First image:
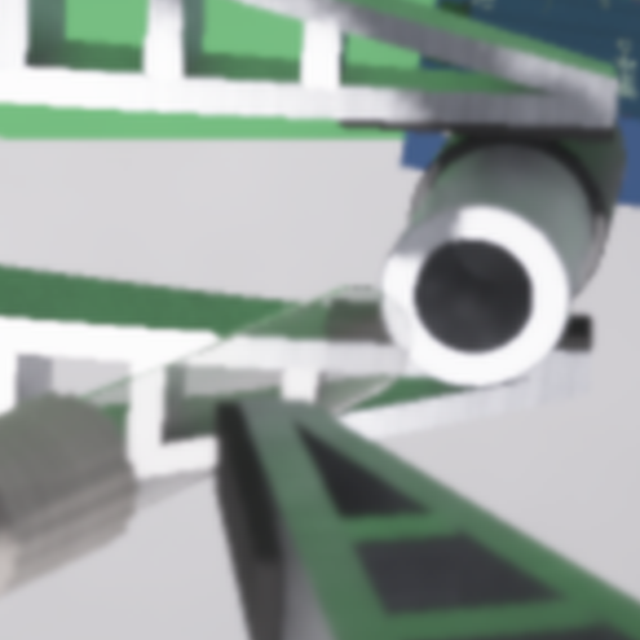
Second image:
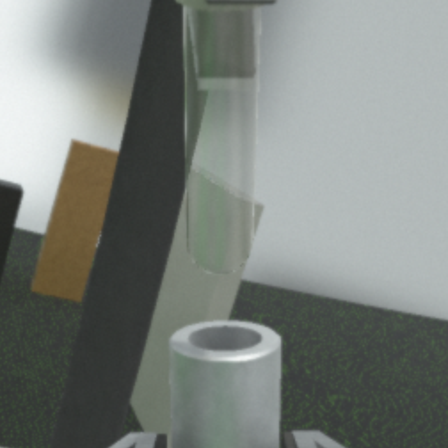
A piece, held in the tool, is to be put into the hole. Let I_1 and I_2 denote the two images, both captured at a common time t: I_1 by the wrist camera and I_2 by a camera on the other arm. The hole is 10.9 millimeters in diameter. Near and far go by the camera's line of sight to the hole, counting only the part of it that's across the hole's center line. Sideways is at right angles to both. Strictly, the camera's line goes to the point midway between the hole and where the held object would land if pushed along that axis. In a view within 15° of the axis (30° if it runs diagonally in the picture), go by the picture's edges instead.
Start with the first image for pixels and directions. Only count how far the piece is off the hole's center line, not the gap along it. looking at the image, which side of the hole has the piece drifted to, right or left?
left

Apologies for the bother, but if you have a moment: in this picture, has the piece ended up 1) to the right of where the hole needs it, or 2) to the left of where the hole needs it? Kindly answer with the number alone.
2

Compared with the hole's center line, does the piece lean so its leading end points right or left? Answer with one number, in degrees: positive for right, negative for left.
19.2

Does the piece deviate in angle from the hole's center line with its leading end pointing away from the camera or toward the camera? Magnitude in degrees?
Toward, 9.2 deg

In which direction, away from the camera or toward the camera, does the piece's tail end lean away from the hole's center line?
Away
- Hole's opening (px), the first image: (473, 297)
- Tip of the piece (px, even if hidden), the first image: (386, 325)
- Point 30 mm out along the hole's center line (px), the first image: (412, 421)
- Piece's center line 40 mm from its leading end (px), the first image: (50, 480)
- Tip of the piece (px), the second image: (219, 268)
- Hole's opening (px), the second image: (225, 337)
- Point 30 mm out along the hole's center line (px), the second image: (224, 133)
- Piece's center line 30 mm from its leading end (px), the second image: (221, 60)
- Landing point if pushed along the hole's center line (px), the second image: (219, 351)
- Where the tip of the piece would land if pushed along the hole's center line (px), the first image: (412, 282)
